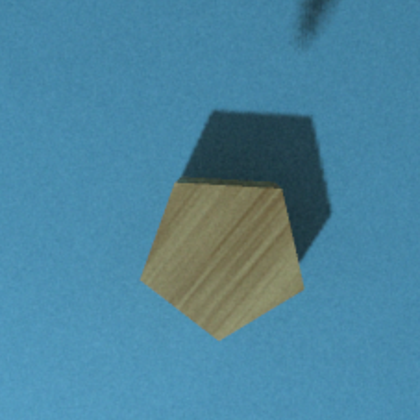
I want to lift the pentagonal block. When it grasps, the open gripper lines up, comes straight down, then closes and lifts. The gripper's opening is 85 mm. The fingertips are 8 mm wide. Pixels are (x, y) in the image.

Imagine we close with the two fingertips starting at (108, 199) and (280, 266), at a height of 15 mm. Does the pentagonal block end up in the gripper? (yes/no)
no
